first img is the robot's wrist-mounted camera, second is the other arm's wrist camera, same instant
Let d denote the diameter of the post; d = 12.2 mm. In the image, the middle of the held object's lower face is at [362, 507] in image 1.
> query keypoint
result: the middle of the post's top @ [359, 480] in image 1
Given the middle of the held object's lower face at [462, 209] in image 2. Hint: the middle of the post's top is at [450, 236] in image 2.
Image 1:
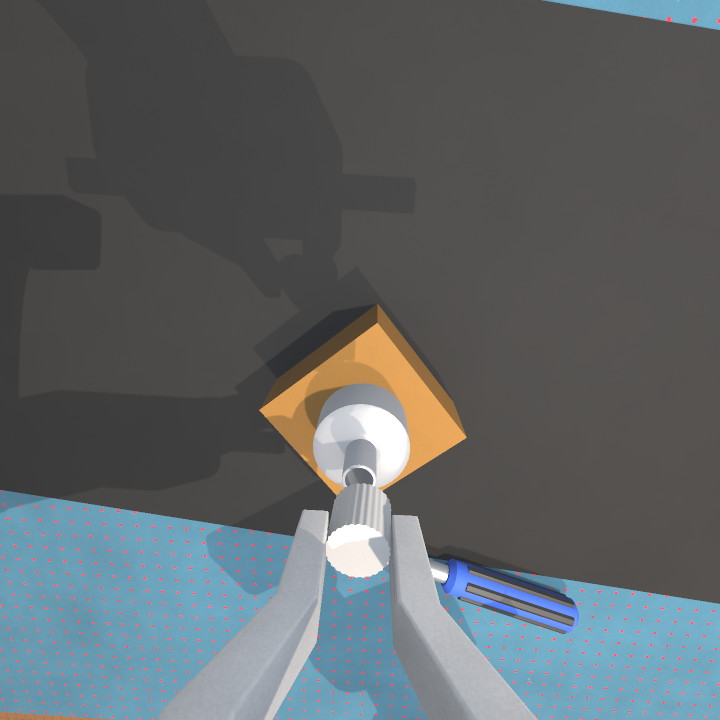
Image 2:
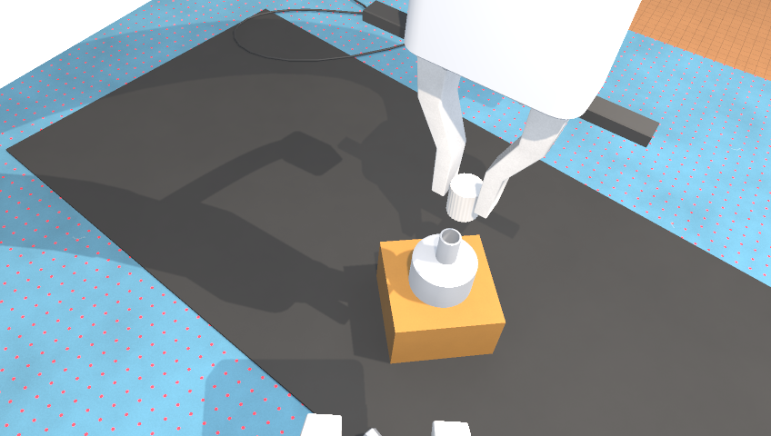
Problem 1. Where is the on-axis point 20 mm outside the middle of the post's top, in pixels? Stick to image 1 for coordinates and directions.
[356, 517]
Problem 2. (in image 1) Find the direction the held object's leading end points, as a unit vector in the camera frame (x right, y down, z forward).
[0.08, -0.32, 0.94]
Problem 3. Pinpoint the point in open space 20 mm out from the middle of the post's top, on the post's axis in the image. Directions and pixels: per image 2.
[456, 213]
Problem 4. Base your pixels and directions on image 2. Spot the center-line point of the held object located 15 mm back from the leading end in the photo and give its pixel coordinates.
[466, 190]
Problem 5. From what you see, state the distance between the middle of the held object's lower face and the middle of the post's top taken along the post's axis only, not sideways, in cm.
2.03 cm
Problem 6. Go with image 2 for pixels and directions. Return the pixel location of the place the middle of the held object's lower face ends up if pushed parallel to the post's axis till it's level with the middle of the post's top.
[456, 233]
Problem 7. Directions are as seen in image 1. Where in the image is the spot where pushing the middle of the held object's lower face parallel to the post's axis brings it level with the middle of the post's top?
[364, 471]
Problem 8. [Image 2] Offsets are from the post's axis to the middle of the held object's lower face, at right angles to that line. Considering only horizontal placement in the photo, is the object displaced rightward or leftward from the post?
It's displaced rightward.
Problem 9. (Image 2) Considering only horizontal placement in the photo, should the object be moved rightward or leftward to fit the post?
It should be moved leftward.
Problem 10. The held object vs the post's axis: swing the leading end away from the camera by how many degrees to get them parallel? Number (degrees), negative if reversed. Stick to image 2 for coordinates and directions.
1
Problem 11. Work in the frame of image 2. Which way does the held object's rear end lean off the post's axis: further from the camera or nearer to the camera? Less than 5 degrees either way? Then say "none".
none
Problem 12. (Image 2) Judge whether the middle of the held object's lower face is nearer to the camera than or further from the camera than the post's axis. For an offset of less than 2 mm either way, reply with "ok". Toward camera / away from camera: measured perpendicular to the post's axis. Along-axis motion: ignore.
further
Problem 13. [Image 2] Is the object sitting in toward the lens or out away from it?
out
